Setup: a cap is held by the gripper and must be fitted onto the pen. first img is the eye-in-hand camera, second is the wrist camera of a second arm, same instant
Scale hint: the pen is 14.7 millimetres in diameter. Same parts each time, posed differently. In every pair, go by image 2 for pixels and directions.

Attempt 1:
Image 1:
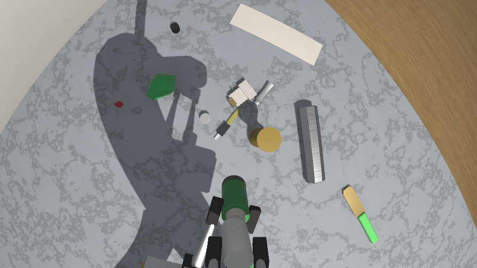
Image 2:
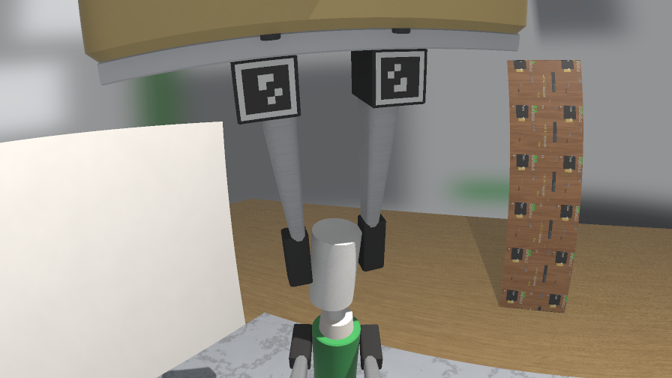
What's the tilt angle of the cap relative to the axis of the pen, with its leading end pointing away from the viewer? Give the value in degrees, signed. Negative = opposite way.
-1.3

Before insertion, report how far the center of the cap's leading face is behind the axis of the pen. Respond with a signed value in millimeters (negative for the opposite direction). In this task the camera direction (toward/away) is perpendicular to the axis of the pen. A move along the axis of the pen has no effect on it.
2

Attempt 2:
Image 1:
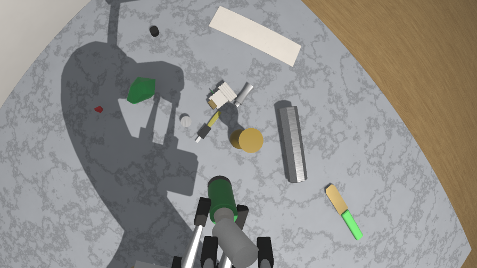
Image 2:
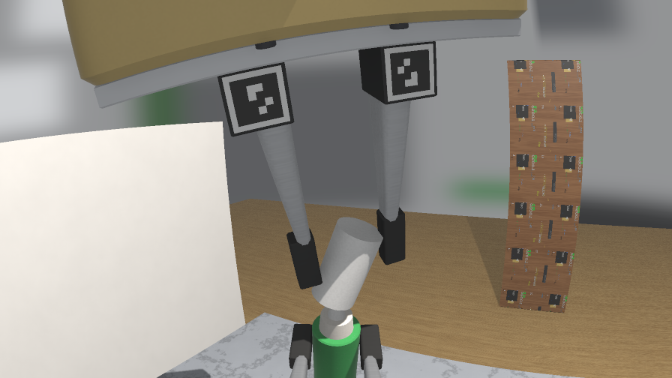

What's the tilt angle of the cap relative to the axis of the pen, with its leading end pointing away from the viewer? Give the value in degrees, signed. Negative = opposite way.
-8.1

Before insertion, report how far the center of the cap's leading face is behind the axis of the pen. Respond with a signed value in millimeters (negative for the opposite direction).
1
